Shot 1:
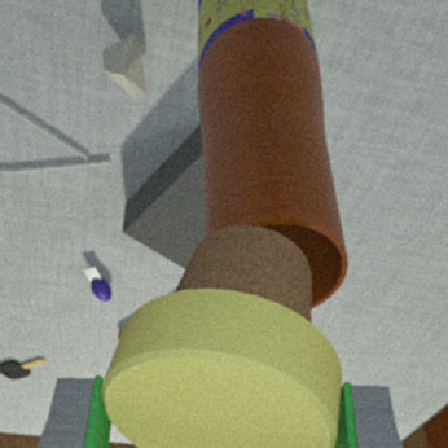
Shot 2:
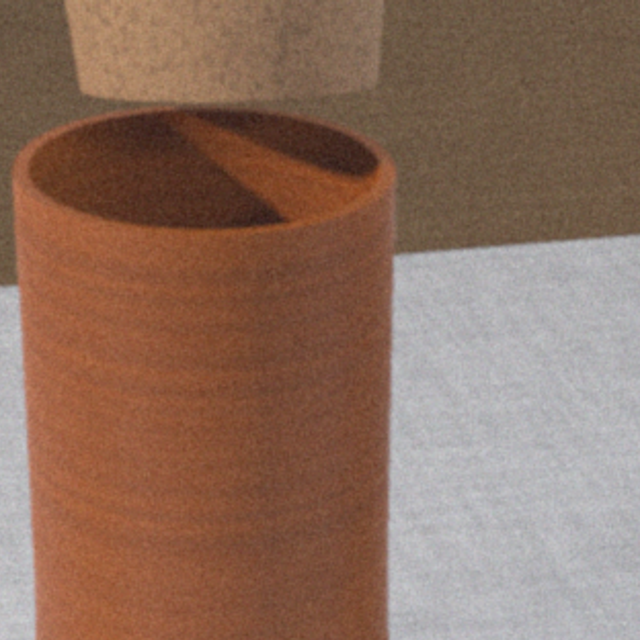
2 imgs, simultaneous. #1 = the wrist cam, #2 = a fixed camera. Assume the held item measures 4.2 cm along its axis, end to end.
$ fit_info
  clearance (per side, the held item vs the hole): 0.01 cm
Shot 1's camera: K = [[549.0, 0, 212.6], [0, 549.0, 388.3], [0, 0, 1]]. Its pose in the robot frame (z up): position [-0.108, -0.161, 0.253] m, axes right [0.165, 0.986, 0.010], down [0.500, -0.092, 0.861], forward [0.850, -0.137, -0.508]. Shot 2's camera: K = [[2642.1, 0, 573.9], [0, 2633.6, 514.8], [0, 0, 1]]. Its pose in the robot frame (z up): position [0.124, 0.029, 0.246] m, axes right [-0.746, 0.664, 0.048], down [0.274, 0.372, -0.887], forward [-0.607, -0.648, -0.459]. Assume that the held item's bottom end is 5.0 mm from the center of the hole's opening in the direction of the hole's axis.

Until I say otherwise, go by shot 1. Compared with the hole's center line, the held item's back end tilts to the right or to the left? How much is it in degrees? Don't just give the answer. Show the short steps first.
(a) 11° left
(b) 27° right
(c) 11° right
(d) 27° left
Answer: Leading end at [250, 274]
30 mm back along its center line: [226, 379]
If it were straight, that would be at [256, 386]
The difference has a component of 29.7 px to the left
At about 5.0 px/mm, that's 29.7 / 5.0 = 5.9 mm
Its back end leans asin(5.9 / 30) = 11° that way, so its leading end points to the right
Answer: a
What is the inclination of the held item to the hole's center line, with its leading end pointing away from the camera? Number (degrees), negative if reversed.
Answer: 5
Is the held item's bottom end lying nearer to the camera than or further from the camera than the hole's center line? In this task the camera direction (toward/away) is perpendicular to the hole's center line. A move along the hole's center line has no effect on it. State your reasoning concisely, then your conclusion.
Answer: Shot 1: leading end at [250, 274], hole at [275, 274]
Shot 2: leading end at [230, 85], hole at [205, 166]
Let g be the gap along the axis, d the offset away from shot 1's camera, and s the offset to the right in shot 1
s ≈ -5.8 mm
In shot 1 it looks -0.7 mm out along the axis: 0.74 g + 0.67 d + 0.02 s = -0.7
In shot 2 it looks 7.5 mm out along the axis: 0.94 g - 0.18 d - 0.29 s = 7.5
Solving: g = 5.0 mm, d = -6.4 mm
Answer: Nearer
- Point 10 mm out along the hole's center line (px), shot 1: [278, 306]
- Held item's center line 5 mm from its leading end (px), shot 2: [227, 31]
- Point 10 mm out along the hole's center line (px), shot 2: [204, 60]
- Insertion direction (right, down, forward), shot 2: [-0.05, 0.89, 0.46]
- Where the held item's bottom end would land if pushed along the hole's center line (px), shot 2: [230, 135]
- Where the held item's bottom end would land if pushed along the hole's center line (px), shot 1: [249, 258]
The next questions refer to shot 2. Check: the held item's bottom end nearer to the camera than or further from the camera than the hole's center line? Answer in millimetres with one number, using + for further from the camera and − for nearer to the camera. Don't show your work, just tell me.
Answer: 8.4
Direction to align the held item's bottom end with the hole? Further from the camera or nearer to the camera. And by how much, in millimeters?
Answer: Nearer, 8.4 mm
